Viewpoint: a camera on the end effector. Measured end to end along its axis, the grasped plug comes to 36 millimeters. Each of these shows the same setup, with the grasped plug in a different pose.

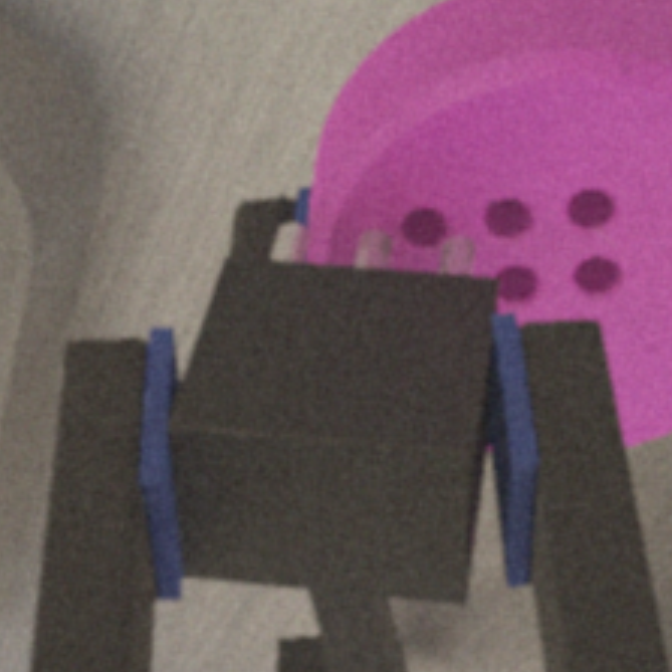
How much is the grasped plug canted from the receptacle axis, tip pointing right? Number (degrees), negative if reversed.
6
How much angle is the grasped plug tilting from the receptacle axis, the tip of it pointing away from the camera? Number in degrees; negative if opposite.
3
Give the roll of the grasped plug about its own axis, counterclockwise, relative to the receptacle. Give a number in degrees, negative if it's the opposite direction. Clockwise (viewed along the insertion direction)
-9
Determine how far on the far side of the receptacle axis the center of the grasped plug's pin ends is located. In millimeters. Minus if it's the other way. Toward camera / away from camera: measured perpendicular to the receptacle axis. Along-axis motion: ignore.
0.9
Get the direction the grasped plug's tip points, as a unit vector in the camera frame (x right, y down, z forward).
[0.14, -0.63, 0.76]

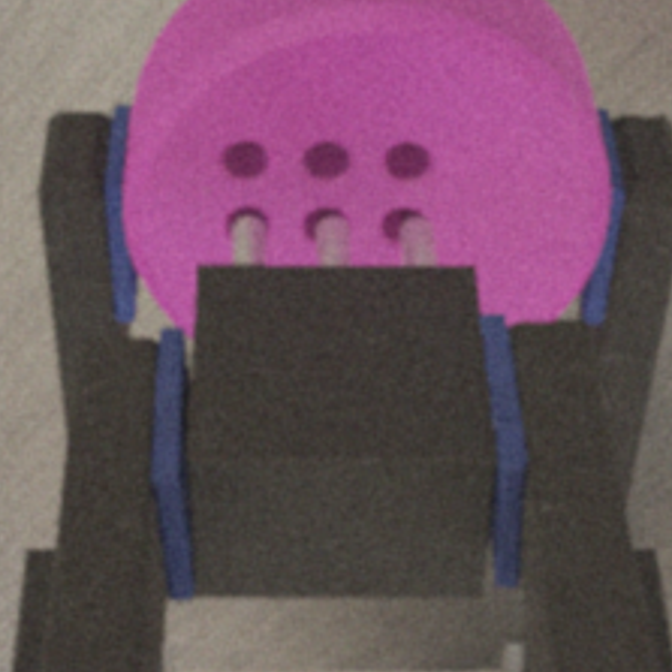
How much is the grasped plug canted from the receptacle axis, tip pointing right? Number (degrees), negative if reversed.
0
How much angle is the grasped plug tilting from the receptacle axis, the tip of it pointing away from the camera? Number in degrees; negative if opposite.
0
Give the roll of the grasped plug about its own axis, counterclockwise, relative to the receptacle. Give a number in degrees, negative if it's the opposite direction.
0
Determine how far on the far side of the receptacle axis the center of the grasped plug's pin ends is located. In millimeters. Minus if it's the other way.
0.1
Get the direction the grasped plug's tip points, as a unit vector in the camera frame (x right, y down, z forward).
[-0.02, -0.70, 0.71]

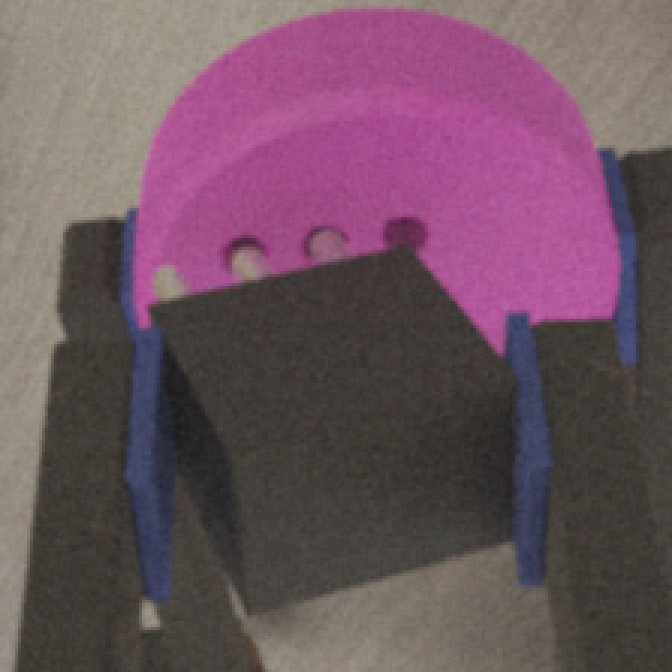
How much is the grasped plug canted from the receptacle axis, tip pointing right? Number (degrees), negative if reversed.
-18
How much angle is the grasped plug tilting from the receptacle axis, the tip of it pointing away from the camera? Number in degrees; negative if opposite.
10
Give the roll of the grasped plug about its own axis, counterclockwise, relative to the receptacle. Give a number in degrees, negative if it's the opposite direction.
-6
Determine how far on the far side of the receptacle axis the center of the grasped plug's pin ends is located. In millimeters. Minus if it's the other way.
-3.4
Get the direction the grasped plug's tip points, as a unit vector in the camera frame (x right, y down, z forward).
[-0.34, -0.53, 0.77]
